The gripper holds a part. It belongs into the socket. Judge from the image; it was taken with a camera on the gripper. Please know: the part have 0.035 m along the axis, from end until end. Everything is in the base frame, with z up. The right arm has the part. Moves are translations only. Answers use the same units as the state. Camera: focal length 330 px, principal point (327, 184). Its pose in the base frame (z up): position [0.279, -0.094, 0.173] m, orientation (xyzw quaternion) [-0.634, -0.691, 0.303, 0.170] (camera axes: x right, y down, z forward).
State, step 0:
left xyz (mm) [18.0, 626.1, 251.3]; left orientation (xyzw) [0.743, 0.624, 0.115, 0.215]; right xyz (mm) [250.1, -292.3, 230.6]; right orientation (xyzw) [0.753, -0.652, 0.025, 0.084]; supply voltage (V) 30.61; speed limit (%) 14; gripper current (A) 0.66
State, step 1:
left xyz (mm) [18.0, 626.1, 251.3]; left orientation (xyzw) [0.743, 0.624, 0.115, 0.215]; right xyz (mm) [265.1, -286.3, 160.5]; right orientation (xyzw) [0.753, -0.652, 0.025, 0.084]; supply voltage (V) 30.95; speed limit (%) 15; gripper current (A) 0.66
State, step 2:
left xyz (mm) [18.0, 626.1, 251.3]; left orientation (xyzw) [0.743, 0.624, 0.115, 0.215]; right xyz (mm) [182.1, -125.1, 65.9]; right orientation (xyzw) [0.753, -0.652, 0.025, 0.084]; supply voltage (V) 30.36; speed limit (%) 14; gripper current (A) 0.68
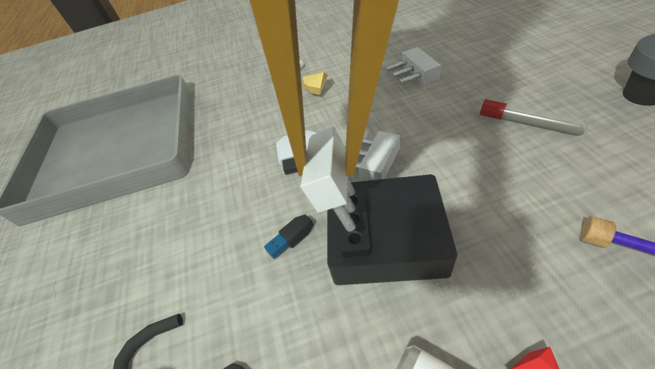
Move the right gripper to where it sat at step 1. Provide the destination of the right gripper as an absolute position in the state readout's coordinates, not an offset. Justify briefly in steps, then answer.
Now at [182.1, -125.1, 65.9]
Move by [83.0, -161.2, 94.6]
x: 182.1 + 83.0 = 265.1
y: -125.1 - 161.2 = -286.3
z: 65.9 + 94.6 = 160.5
Answer: [265.1, -286.3, 160.5]
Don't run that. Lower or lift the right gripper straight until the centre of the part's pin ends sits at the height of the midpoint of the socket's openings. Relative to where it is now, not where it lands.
[0.0, 0.0, -15.4]
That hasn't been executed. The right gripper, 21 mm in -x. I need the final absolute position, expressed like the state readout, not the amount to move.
[161.1, -125.1, 65.9]
